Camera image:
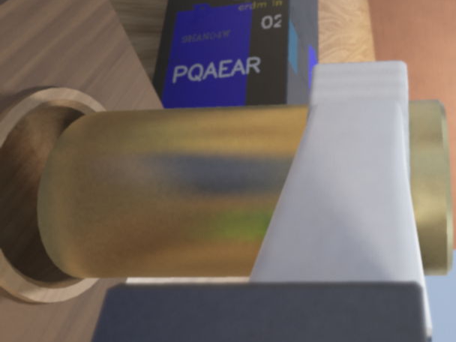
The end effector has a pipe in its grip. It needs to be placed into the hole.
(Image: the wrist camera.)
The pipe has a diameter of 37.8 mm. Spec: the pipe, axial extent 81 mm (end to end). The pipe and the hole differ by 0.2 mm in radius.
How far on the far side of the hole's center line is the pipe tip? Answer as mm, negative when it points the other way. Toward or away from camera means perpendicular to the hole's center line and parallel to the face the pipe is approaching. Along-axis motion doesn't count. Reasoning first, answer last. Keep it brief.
Tip at (102, 191), hole at (71, 189)
Gap along the axis ≈ 2.9 mm
Pushed straight in, it lands at (90, 192)
Its miss has a component of 18.9 px to the far side
Scale that way ≈ 3.07 px/mm
Offset = 18.9 / 3.07 = 6.2 mm
So: 6.2
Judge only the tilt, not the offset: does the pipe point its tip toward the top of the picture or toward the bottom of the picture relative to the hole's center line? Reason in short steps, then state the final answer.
Tip at (102, 191)
50 mm back along its center line: (311, 187)
If it were straight, that would be at (311, 169)
The difference has a component of 17.8 px toward the bottom of the picture
At about 4.45 px/mm, that's 17.8 / 4.45 = 4.0 mm
Its rear end leans asin(4.0 / 50) = 5° that way, so its tip points toward the top of the picture
So: Up
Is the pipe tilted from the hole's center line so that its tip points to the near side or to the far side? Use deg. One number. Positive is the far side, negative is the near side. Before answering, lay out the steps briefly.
Tip at (102, 191)
50 mm back along its center line: (311, 187)
If it were straight, that would be at (311, 169)
The difference has a component of 0.6 px to the near side
At about 0.99 px/mm, that's 0.6 / 0.99 = 0.6 mm
Its rear end leans asin(0.6 / 50) = 1° that way, so its tip points to the far side
So: 1
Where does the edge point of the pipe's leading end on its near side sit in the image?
(37, 199)
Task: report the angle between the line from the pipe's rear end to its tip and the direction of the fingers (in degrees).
90 degrees
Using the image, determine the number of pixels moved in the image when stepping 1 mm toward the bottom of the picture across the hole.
4.5
